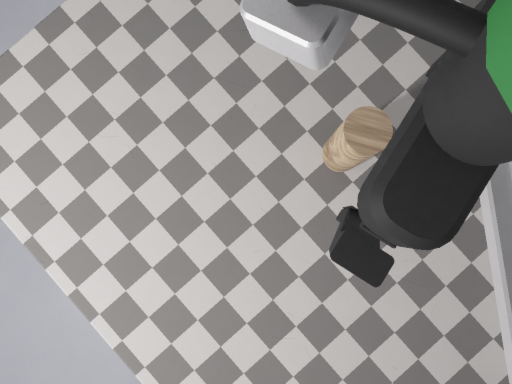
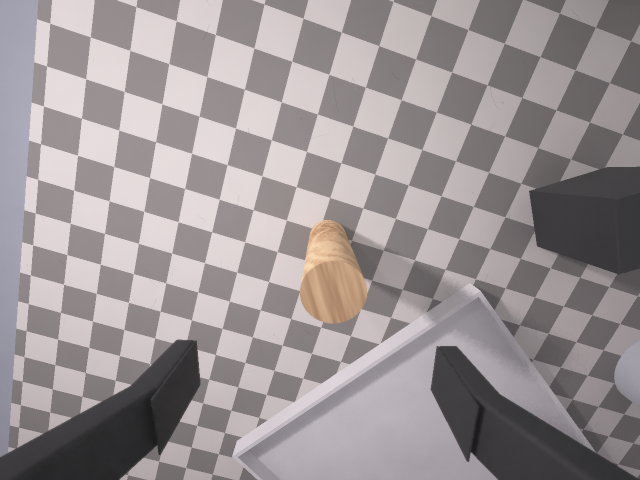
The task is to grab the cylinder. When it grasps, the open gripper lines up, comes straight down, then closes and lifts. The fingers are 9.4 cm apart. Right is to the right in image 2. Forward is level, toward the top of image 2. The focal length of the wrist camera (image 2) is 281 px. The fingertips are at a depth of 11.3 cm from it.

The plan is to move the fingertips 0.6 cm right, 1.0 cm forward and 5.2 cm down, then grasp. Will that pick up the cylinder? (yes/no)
yes

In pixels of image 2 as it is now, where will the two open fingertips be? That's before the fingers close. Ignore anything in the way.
[245, 286] and [410, 290]

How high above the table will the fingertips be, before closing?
8.9 cm
